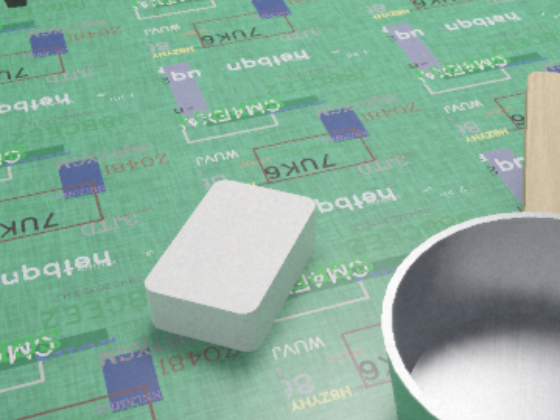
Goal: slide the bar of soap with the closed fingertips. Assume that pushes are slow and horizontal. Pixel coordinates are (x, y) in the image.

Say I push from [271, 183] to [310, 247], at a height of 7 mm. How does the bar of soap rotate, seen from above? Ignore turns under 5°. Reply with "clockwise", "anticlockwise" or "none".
clockwise
